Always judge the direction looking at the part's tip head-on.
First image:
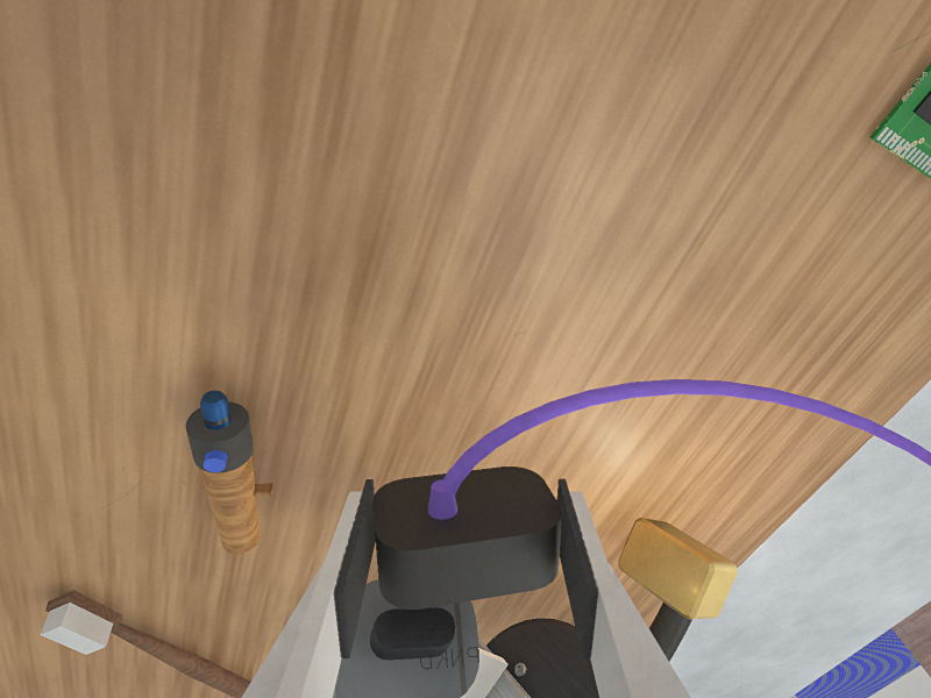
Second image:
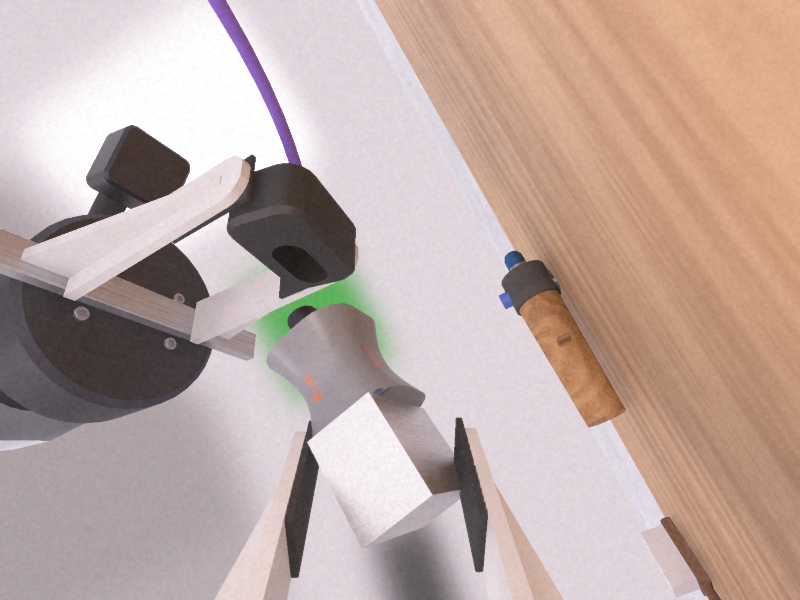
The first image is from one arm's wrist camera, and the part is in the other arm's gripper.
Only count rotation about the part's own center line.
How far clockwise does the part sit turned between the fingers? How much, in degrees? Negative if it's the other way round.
27.7
